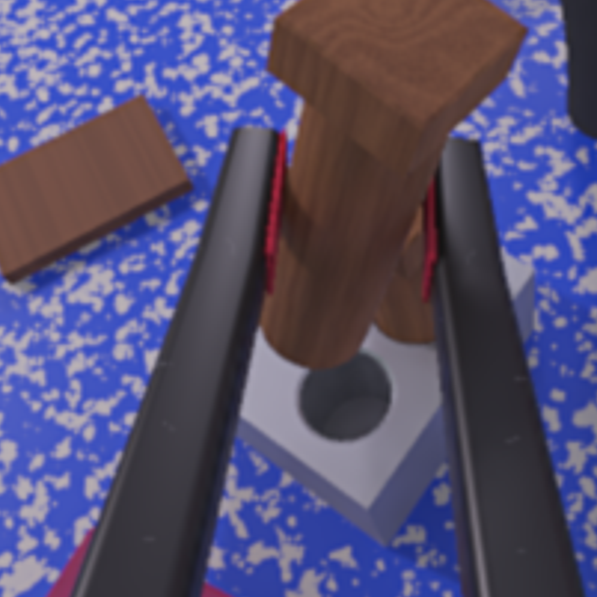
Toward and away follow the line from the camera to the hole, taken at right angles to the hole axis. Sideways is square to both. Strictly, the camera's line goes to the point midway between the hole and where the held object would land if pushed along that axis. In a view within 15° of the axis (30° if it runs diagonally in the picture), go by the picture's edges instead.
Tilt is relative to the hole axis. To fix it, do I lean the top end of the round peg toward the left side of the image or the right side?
Left side
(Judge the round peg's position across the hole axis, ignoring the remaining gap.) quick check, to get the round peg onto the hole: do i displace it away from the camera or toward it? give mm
away from the camera, 4.9 mm
